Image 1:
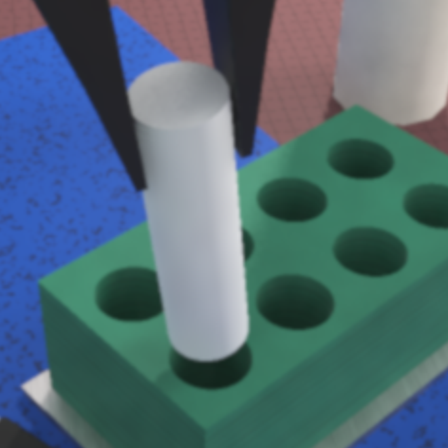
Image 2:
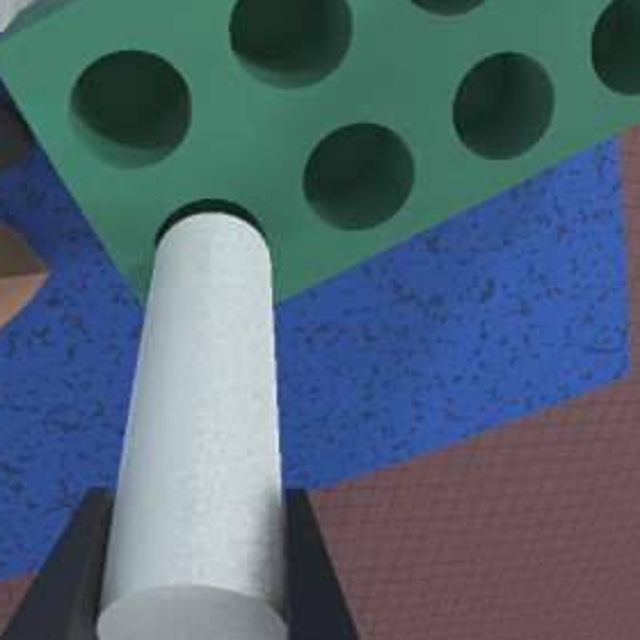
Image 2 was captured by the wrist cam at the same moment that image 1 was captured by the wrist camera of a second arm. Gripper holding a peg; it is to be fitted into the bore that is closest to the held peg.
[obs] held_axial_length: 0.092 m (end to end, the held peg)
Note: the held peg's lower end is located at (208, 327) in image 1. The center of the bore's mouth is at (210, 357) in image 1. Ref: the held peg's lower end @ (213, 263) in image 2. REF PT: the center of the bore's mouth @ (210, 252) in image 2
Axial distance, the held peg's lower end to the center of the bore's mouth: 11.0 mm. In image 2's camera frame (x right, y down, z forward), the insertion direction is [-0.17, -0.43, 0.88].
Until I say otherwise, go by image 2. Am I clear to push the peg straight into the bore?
Not yet. Swing the peg's back end 8.3° to the right and 3.3° nearer to the camera, pivoting on its leading end. Move the peg 3 mm further from the camera. Then slide it straight in.
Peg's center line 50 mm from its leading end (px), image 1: (193, 216)
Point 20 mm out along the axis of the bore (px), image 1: (212, 312)
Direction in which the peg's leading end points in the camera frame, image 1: [0.09, 0.64, 0.77]
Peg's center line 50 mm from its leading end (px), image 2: (203, 422)
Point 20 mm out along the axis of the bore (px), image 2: (219, 294)
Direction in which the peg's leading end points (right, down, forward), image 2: [-0.04, -0.51, 0.86]
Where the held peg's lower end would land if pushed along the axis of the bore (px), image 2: (208, 242)
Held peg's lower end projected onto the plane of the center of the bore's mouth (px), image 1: (207, 351)
